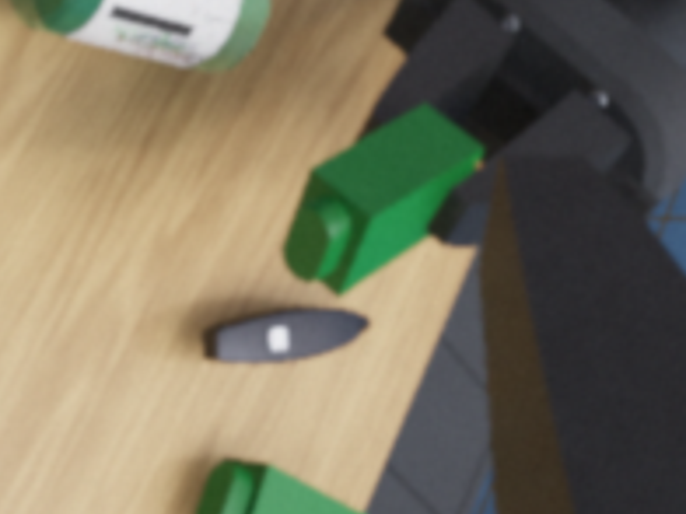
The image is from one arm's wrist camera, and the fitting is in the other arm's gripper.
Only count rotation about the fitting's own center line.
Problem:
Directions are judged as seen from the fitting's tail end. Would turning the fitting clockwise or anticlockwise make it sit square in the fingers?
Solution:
anticlockwise
